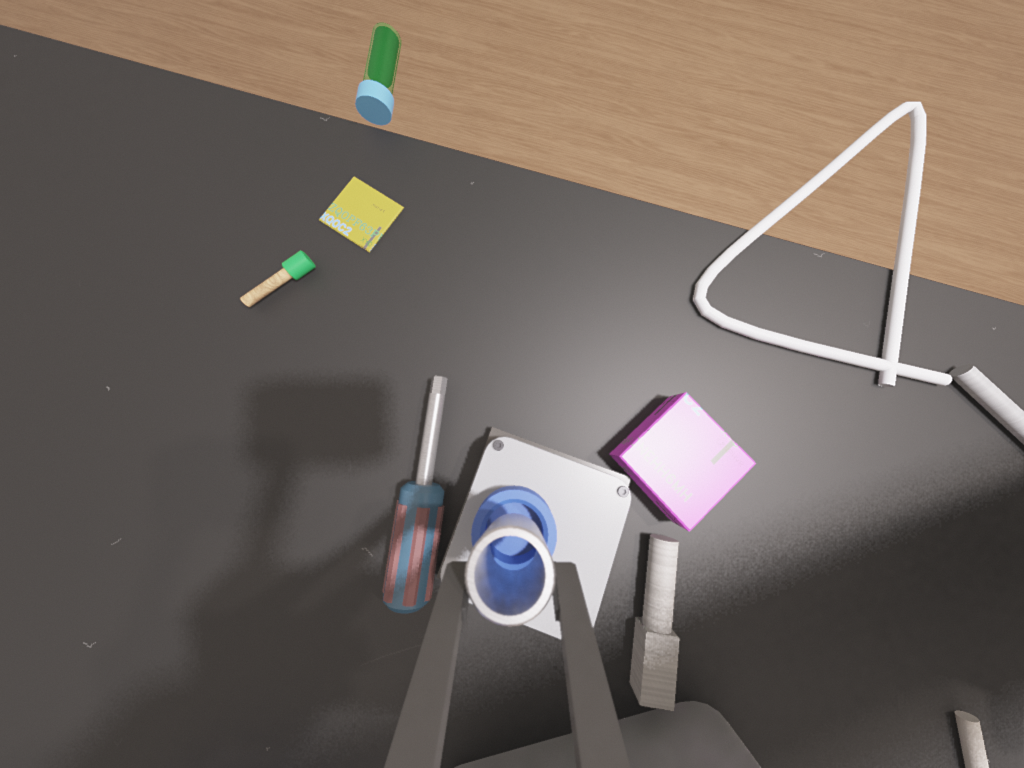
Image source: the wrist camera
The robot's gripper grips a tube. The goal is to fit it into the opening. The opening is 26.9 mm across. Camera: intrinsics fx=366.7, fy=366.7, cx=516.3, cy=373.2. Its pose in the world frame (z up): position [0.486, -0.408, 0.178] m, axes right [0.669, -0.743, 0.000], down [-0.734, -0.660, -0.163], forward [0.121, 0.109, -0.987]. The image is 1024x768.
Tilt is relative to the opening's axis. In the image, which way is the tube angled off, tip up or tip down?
Tip down
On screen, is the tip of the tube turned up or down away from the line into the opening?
down
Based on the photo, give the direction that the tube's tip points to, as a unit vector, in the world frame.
[-0.10, -0.10, -0.99]
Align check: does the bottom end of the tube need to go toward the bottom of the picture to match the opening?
yes
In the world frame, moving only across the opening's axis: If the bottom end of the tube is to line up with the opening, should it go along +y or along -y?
-y
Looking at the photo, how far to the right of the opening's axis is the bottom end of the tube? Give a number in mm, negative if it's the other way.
-0.2
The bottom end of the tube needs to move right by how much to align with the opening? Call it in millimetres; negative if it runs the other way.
+0.2
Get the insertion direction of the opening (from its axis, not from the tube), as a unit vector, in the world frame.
[0.00, 0.00, -1.00]
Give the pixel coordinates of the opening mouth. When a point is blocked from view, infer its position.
(514, 534)
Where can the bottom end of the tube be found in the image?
(513, 544)
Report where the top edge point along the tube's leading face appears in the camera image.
(513, 513)
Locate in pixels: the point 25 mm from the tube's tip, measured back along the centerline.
(512, 554)
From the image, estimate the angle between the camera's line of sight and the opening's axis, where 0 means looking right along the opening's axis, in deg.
14.3
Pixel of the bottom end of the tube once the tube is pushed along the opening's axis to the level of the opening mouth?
(513, 531)
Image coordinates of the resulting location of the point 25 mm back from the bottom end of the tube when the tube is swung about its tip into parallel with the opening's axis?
(512, 566)
